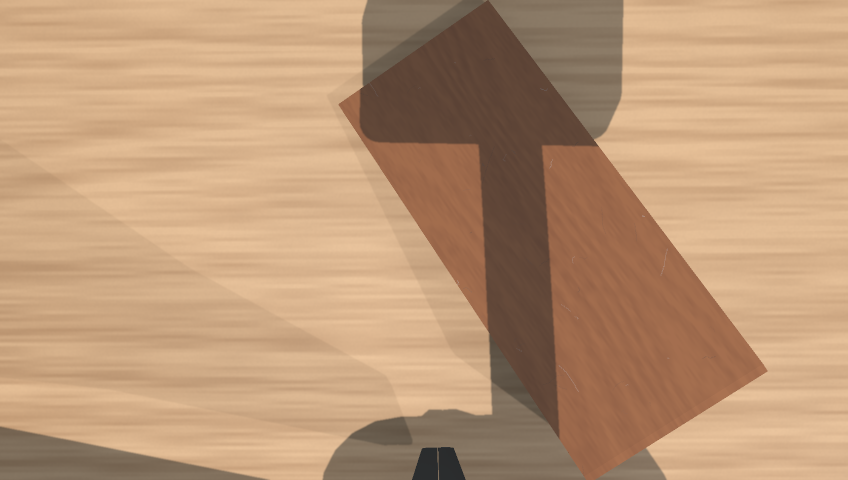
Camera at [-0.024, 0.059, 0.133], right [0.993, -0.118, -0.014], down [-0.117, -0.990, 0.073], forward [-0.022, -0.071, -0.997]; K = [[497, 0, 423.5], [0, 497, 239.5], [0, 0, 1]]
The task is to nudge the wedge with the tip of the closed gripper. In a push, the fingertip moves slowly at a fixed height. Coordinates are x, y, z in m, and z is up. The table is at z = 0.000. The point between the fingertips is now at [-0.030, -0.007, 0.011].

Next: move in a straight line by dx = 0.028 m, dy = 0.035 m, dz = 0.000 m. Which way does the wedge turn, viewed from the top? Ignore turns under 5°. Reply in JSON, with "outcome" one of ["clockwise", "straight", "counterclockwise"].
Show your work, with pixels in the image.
The push goes from [438, 465] to [535, 319].
In the image, it goes mostly up.
The center of mass is at [561, 272].
The push's line passes through the center of mass.
Pushing up, through the center of mass, slides it with almost no turn.
Answer: {"outcome": "straight"}

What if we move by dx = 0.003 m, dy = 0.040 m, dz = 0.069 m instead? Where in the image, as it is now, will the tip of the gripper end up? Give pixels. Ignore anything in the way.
[435, 440]

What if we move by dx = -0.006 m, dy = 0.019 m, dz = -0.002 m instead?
[404, 392]
